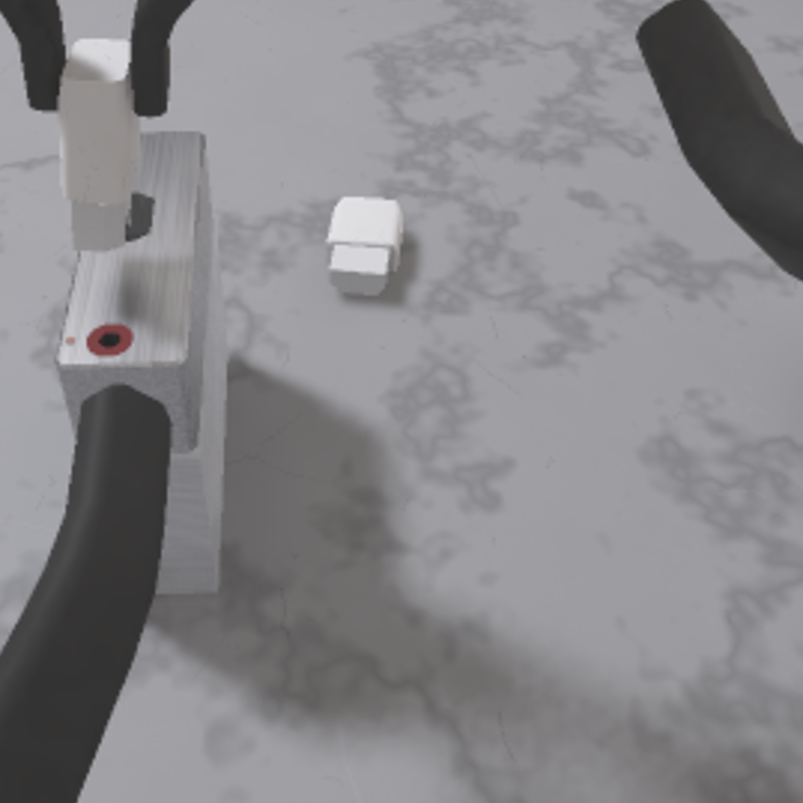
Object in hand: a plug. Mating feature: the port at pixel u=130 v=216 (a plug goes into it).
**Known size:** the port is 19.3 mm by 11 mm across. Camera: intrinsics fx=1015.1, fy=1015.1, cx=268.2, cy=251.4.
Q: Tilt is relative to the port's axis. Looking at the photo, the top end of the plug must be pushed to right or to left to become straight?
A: left
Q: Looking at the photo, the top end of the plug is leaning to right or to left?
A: right
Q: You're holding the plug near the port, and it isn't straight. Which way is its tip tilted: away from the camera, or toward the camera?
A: toward
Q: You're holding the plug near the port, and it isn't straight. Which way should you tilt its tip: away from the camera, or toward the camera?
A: away
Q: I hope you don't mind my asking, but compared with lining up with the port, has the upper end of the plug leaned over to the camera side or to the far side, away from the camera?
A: Far side
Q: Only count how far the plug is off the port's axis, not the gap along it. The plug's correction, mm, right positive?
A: 6.4 mm
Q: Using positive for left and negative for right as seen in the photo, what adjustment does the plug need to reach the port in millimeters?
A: -6.4 mm
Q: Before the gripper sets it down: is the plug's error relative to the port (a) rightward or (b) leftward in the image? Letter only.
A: b
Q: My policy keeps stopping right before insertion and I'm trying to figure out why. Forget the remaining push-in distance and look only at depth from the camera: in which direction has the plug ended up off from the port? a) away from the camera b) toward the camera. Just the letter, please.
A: b
